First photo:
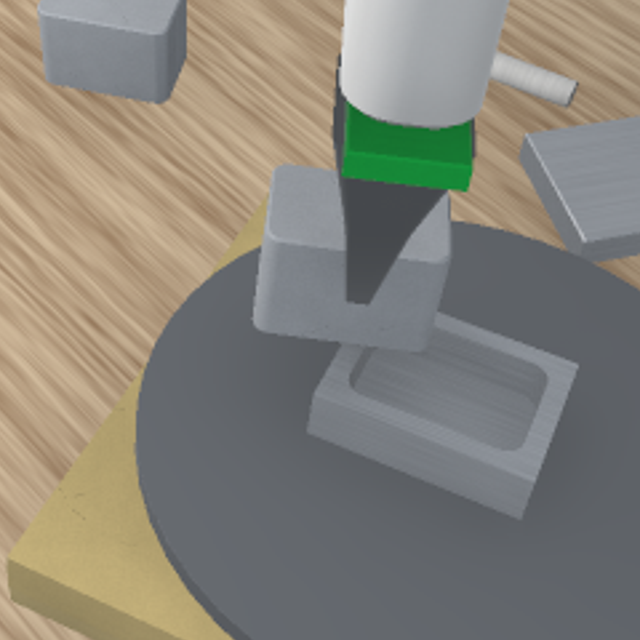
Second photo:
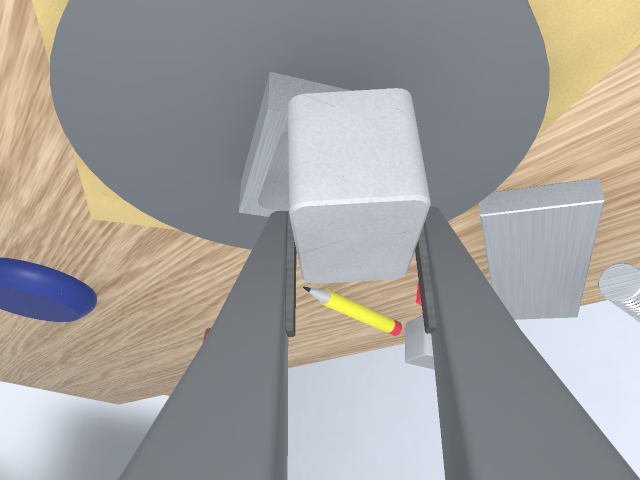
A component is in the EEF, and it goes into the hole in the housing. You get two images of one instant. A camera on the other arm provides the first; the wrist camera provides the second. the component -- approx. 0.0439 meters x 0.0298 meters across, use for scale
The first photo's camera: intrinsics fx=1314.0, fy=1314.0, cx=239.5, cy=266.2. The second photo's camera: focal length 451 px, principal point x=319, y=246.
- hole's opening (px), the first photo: x=449, y=379
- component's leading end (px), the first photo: x=341, y=303
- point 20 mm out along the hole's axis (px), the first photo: x=464, y=324
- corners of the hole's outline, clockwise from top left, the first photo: x=386, y=308, x=552, y=370, x=518, y=457, x=342, y=387
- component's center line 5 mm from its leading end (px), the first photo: x=344, y=288
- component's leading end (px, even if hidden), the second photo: x=348, y=149
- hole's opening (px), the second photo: x=312, y=179
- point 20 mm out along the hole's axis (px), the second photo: x=313, y=230
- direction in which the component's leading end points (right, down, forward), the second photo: [-0.04, -0.89, 0.45]
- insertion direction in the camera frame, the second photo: [-0.01, -0.89, 0.46]
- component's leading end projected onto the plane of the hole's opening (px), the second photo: x=346, y=118
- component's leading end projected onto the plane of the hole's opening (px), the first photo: x=335, y=333

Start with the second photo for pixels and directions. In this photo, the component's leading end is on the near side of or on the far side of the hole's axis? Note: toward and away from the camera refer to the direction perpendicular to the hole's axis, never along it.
near side

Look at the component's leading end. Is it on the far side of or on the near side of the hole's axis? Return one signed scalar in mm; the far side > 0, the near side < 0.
-29

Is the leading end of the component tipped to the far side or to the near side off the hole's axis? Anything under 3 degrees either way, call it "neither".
neither

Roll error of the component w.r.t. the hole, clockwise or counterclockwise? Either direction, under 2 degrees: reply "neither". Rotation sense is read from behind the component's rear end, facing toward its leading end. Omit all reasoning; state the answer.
counterclockwise

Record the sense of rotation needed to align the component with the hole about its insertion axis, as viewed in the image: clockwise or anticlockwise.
clockwise

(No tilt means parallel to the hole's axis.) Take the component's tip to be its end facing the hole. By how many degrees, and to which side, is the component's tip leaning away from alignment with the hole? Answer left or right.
1.7 degrees, left
